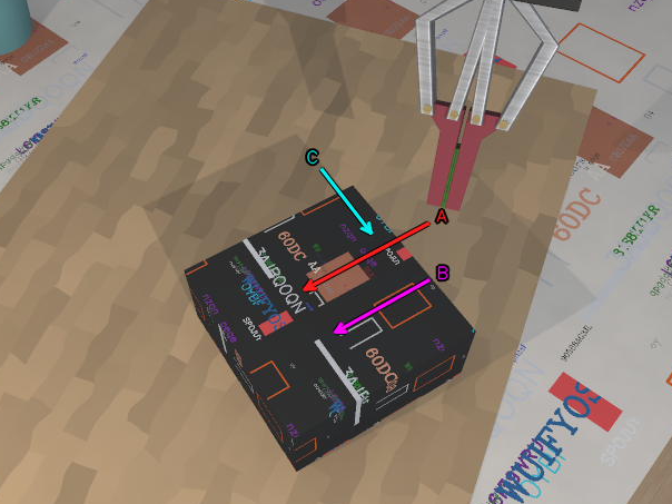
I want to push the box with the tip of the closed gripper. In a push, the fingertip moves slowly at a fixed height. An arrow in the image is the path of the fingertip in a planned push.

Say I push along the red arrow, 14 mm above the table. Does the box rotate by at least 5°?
Yes.
